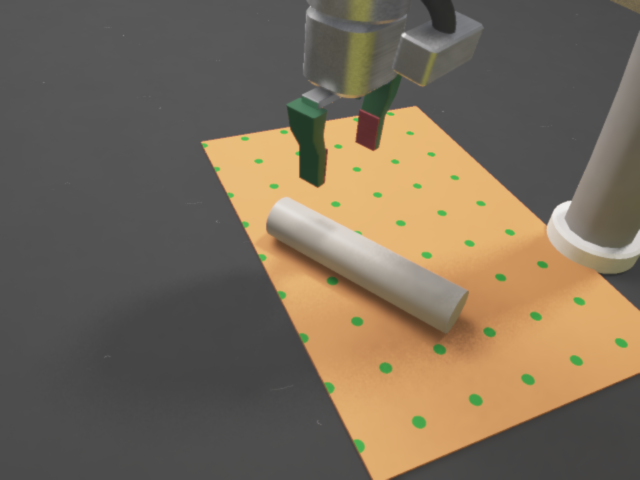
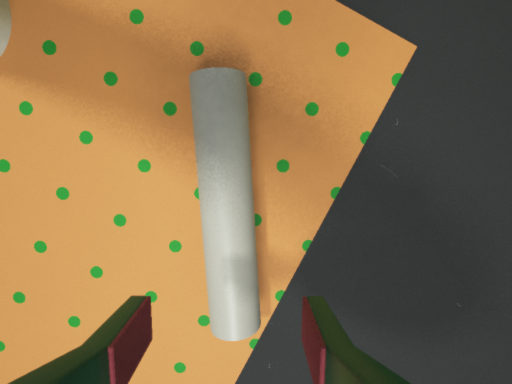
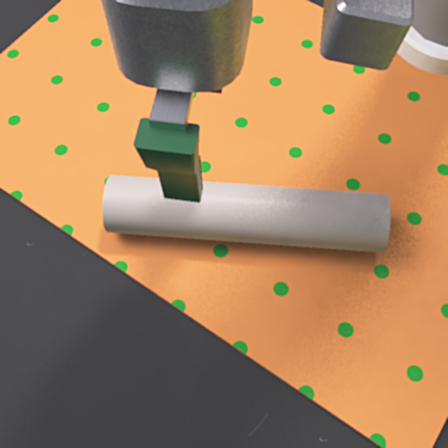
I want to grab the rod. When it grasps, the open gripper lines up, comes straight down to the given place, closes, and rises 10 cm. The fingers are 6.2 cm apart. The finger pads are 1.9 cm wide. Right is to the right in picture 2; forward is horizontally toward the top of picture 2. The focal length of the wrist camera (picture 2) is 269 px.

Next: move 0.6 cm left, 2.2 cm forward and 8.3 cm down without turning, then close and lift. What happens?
It slips out of the fingers as they lift.

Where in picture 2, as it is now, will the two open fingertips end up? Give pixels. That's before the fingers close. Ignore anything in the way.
(185, 219) and (273, 219)

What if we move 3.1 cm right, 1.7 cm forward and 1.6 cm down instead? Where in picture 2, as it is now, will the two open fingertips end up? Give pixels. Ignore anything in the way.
(230, 263) and (363, 263)

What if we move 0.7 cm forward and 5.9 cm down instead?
(186, 252) and (285, 252)

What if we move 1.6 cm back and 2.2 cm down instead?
(169, 320) and (293, 320)

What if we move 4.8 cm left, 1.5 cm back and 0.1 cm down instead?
(39, 349) and (187, 349)
